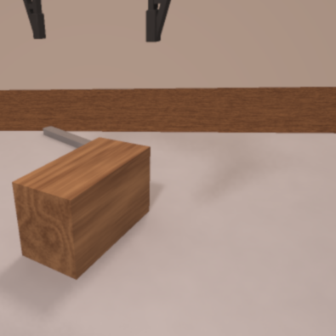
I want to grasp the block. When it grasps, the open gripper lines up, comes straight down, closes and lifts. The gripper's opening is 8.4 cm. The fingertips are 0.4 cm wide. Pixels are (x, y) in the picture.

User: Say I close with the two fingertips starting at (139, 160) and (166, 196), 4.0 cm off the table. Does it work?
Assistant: No.
